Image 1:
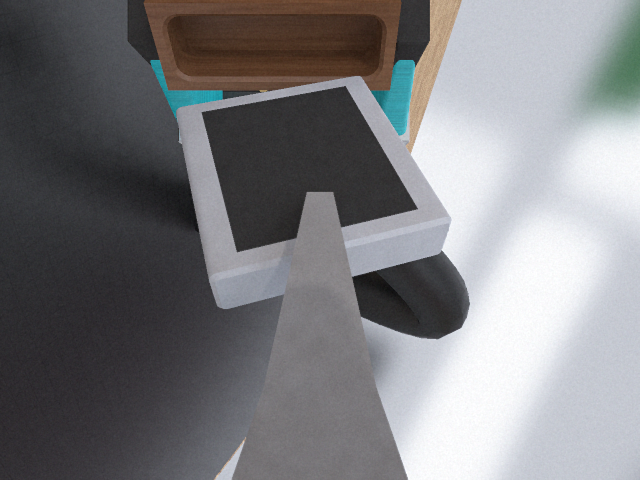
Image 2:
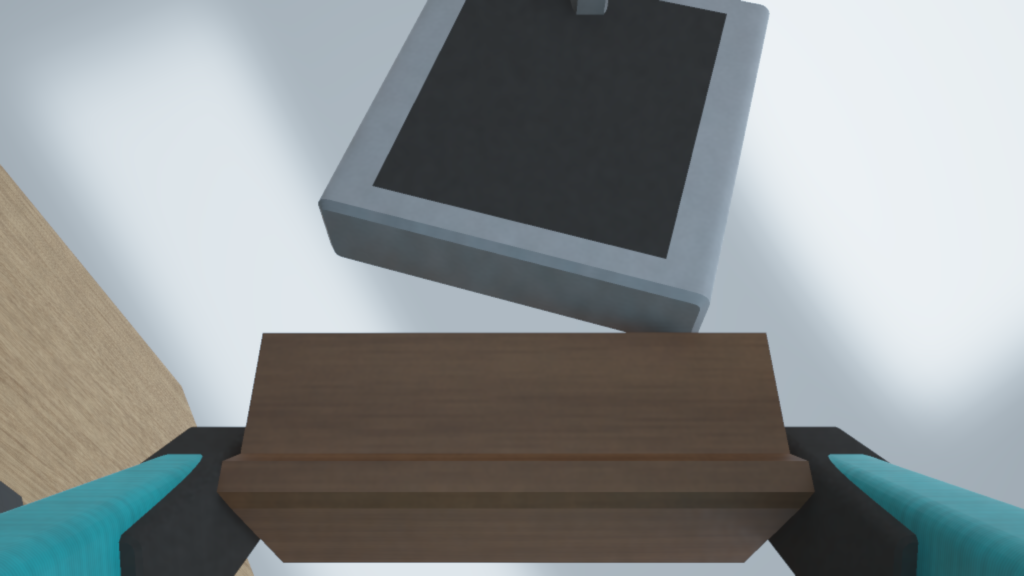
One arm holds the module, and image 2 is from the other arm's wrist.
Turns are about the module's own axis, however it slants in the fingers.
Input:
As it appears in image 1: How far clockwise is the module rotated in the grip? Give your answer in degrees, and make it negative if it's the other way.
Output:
0
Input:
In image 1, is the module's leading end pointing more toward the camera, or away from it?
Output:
away
